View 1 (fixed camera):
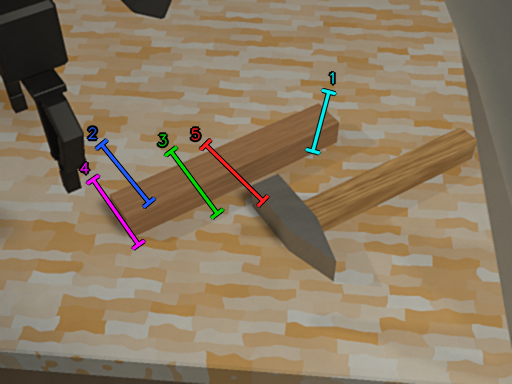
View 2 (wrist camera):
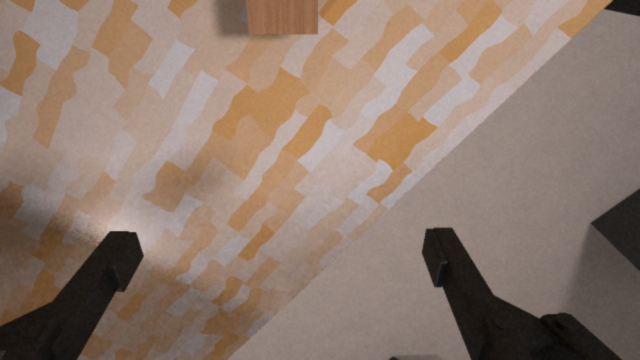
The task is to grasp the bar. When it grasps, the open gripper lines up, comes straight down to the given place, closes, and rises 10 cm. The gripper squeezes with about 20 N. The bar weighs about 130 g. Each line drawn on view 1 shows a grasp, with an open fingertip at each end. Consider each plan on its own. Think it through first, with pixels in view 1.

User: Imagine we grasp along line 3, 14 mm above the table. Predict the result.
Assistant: Open fingertips: (170, 151) and (217, 213)
Way in: clear.
The fingers overlap it by 13 mm from their tips.
Width at the pads: 33 mm
Once gripped, the pads press on it head-on.
Weight: about 130 g
Center of mass: (230, 166), 39 mm horizontally from the middle of where it's gripped
The pads can hold that.
Answer: It's held firmly, and lifts cleanly.

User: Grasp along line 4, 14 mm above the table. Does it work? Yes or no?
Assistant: Open fingertips: (93, 179) and (138, 244)
Way in: clear.
The fingers overlap it by 14 mm from their tips.
Width at the pads: 33 mm
Once gripped, the pads press on it head-on.
Weight: about 130 g
Center of mass: (230, 166), 114 mm horizontally from the middle of where it's gripped
The pads can hold that.
Answer: Yes
